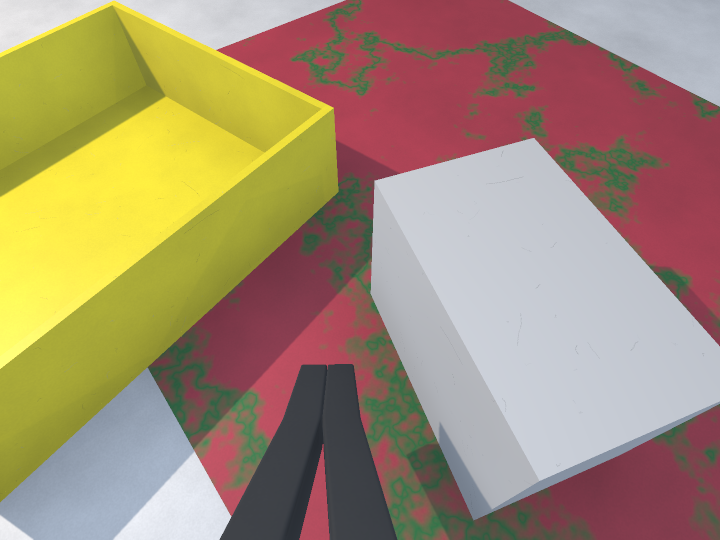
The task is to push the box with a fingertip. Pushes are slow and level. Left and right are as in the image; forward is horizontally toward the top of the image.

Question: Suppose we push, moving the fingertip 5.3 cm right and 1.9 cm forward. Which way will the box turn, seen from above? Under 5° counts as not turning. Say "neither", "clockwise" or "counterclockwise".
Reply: neither

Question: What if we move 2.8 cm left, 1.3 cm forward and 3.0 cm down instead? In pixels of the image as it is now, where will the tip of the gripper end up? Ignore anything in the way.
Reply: (262, 376)

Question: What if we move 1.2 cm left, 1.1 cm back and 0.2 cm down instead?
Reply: (288, 413)

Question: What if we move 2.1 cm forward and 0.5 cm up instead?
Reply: (329, 315)

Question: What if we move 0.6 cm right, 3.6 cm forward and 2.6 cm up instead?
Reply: (347, 242)

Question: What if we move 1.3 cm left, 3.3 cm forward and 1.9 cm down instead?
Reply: (301, 316)

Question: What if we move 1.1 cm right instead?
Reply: (361, 378)

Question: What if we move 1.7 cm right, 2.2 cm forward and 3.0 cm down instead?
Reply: (376, 354)
